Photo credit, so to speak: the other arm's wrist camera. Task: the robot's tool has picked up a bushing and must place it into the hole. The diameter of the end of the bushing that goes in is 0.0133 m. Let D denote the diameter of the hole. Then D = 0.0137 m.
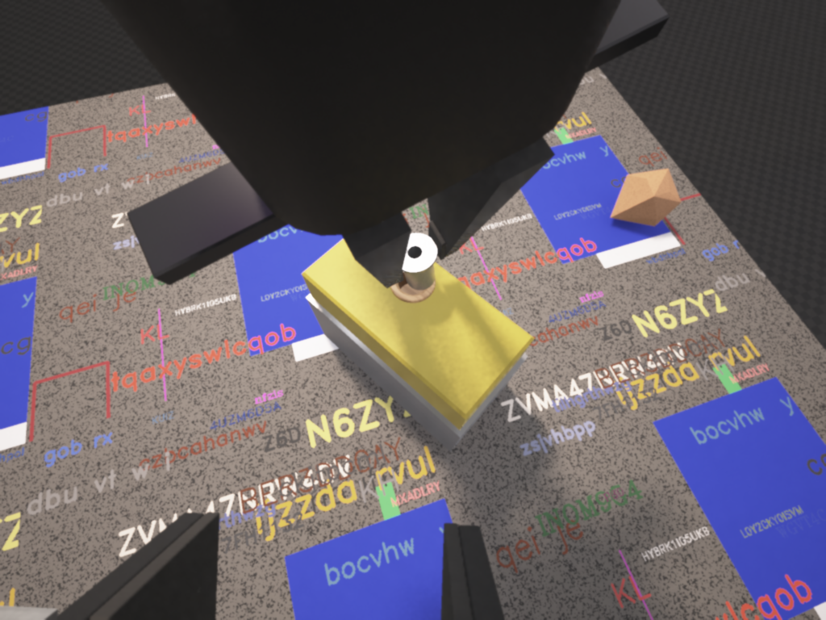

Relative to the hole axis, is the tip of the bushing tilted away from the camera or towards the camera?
Away
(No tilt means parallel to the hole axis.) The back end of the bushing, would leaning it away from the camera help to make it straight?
Yes
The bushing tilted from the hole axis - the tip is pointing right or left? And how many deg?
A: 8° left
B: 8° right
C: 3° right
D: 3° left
B
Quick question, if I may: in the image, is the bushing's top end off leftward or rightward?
It is off 8° leftward.
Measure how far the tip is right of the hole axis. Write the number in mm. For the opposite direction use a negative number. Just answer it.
+3.7
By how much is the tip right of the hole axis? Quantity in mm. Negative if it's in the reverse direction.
+3.7
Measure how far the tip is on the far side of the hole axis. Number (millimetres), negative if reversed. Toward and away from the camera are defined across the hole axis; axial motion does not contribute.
+0.6
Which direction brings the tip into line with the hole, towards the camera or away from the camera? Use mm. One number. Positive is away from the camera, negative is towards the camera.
-0.6
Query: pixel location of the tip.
[420, 277]
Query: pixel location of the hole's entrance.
[412, 280]
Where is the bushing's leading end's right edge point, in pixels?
[435, 276]
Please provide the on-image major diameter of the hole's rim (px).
30
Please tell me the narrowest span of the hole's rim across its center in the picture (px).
26
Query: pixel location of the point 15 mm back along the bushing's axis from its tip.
[416, 260]
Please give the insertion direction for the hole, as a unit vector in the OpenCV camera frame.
[0.00, 0.43, 0.90]
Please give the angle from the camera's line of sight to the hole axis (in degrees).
30
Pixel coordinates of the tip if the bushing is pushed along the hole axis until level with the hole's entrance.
[420, 279]
